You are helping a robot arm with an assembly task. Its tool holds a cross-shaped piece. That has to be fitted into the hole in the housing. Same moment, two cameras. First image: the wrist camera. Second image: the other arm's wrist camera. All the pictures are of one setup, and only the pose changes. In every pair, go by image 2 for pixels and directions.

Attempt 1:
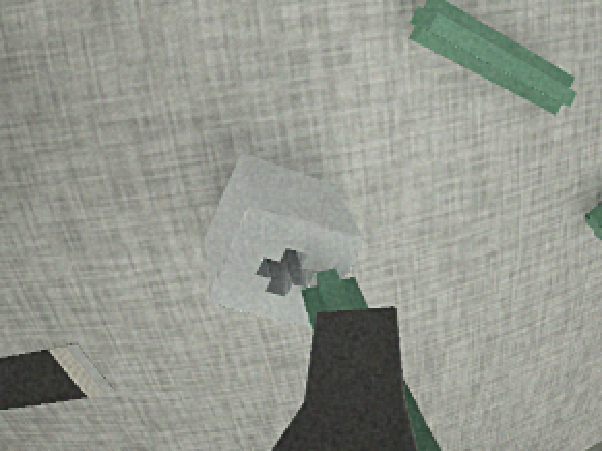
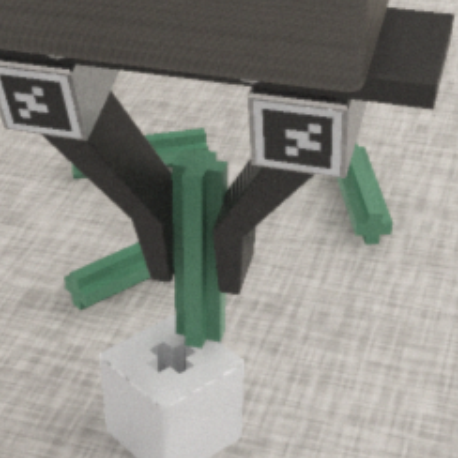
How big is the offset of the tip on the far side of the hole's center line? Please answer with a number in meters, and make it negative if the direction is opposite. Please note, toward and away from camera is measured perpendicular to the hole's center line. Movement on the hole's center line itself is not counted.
+0.0056
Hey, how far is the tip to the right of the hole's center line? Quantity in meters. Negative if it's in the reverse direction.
+0.0068
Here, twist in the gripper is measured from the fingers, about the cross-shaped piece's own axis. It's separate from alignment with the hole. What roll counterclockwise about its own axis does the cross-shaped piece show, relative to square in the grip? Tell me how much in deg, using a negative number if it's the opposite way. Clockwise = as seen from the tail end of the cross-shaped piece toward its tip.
0
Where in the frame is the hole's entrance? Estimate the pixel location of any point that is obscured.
[171, 357]

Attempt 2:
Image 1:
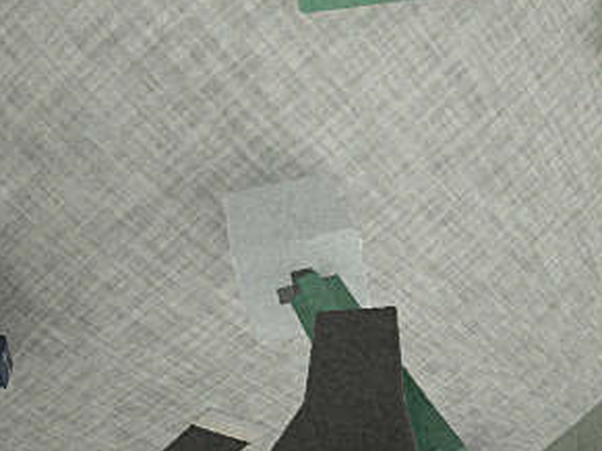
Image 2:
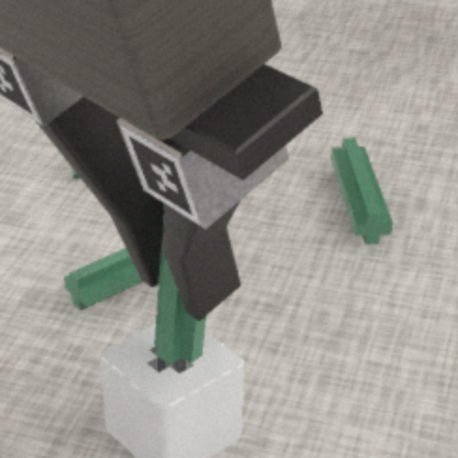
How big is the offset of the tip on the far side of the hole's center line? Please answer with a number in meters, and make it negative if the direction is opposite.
+0.0011
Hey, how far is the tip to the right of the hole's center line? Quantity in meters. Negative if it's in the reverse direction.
+0.0016
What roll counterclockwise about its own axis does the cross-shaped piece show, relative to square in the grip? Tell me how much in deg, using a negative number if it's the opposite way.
+14
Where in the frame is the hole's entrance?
[171, 357]

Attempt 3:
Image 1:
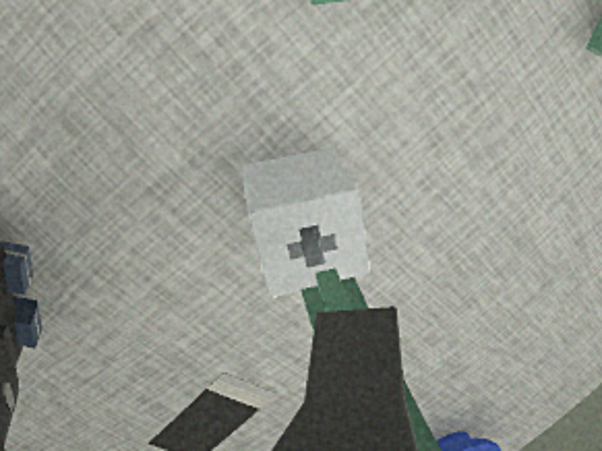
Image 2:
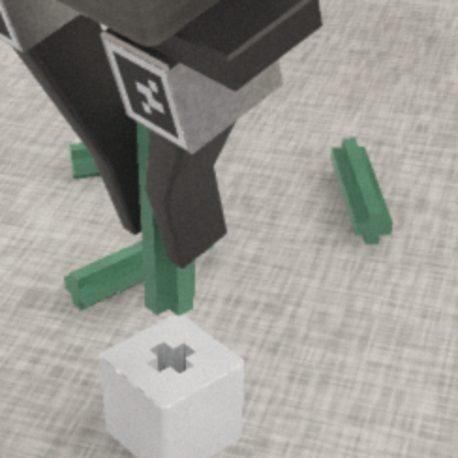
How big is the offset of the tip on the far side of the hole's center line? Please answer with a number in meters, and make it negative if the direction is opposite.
0.0000
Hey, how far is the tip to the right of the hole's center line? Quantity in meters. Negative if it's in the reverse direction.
0.0000
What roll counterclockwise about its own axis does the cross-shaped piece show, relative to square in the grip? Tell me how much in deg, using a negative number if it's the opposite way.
0
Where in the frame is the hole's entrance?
[171, 357]
